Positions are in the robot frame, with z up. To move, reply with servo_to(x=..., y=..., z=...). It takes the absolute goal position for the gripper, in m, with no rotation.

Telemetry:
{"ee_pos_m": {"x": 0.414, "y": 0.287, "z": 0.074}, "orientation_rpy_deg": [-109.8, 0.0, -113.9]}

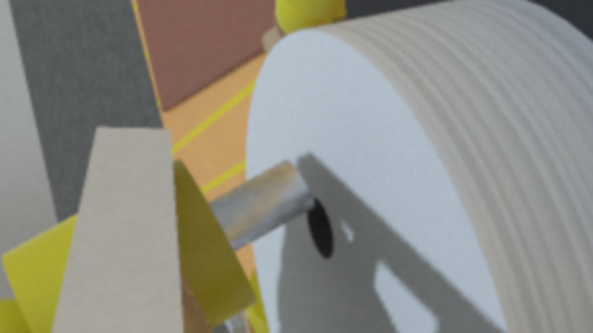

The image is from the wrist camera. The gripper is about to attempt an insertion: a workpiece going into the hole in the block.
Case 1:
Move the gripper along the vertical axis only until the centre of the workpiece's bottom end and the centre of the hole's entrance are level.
servo_to(x=0.414, y=0.287, z=0.070)
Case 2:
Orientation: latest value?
[-109.8, 0.0, -113.9]
